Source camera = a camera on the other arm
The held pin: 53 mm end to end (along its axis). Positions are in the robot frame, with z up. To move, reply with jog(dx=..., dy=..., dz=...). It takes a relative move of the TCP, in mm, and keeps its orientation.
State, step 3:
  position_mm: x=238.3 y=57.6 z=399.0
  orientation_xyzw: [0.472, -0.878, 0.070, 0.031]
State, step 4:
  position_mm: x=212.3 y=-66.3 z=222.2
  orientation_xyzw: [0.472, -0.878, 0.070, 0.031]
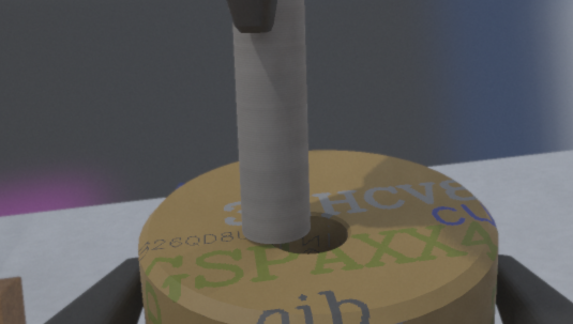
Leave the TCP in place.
jog(dx=0.0, dy=0.0, dz=0.0)
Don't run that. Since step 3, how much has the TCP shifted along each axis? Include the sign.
x=-26.0 y=-123.9 z=-176.8
